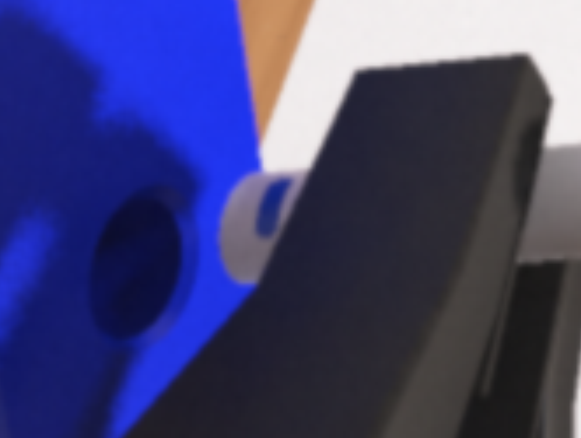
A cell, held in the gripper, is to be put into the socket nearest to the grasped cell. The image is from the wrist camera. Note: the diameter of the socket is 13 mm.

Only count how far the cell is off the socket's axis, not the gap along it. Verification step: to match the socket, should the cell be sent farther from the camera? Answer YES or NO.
NO

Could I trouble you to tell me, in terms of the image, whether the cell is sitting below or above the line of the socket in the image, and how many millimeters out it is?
Above, 2.8 mm

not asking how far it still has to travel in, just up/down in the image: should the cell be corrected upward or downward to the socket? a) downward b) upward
a
